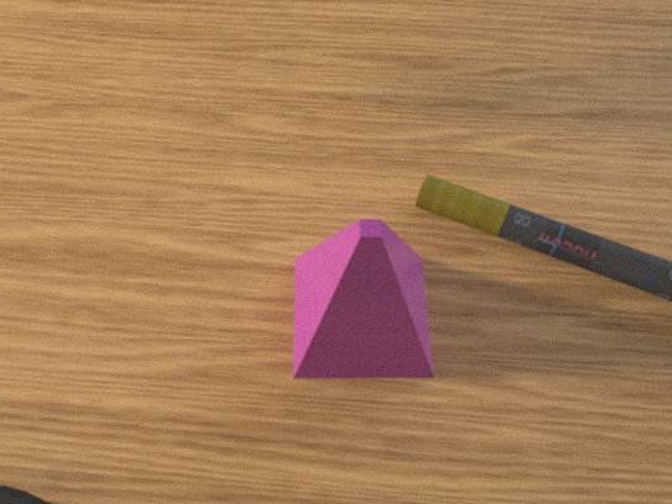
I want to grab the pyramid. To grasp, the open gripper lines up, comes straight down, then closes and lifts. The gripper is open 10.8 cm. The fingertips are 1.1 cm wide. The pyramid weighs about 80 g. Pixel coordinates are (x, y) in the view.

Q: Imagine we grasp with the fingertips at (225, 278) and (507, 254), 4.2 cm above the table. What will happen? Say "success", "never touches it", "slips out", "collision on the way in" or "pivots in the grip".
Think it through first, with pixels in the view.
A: Way in: clear.
The fingers overlap it by 2.6 cm from their tips.
Width at the pads: 2.6 cm
Once gripped, the pads press on it about 20° from head-on.
Weight: about 80 g
Center of mass: (363, 294), 0.1 cm horizontally from the middle of where it's gripped
The pads can hold that.
Answer: success
